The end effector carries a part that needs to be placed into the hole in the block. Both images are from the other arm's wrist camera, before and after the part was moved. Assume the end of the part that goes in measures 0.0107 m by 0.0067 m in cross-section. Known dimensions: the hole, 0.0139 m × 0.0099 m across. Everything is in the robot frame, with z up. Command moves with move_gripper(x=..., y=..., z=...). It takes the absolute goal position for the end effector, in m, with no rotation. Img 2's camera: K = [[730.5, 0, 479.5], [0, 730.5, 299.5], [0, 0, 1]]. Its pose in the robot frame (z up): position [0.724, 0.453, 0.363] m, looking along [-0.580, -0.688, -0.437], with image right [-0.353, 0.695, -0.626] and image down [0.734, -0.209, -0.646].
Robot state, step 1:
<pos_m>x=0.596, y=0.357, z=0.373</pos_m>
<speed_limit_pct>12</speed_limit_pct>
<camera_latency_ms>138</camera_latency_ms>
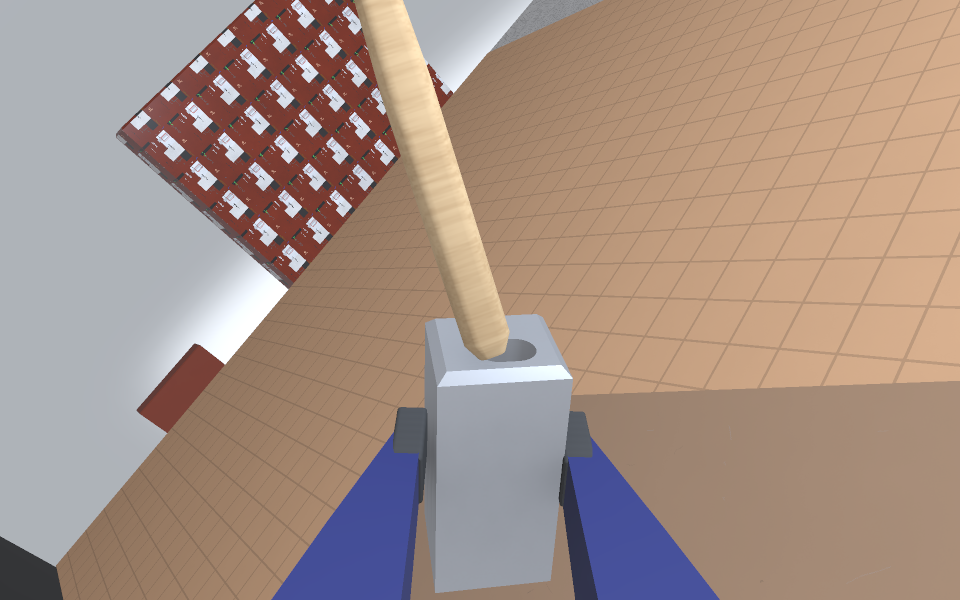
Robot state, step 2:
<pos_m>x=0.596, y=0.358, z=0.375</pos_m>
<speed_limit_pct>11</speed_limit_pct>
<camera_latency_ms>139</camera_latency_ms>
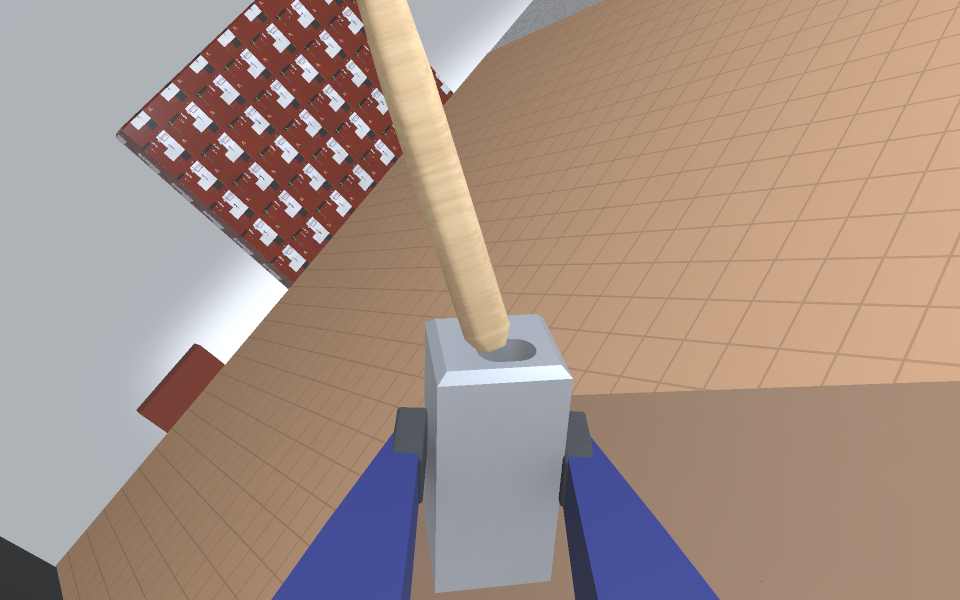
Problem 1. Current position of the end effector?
x=0.596, y=0.358, z=0.375
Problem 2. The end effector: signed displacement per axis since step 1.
x=0.000, y=0.001, z=0.002
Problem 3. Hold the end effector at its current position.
move_gripper(x=0.596, y=0.358, z=0.375)
